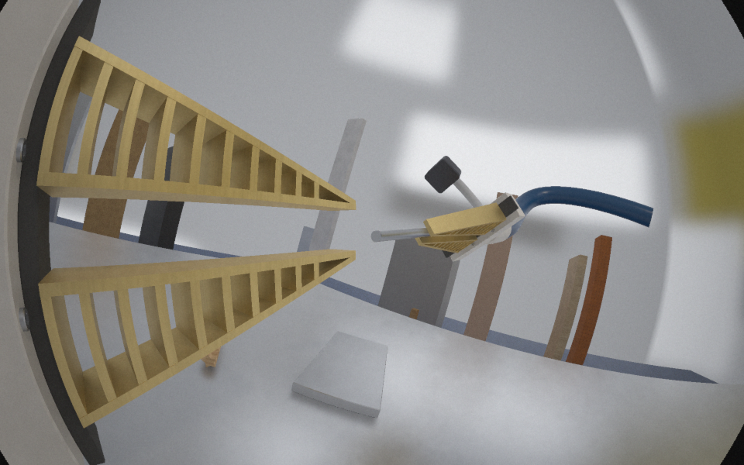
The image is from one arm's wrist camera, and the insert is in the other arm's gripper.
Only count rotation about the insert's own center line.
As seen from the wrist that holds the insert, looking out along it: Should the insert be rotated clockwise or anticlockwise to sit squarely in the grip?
Clockwise
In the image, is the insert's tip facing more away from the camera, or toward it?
Toward
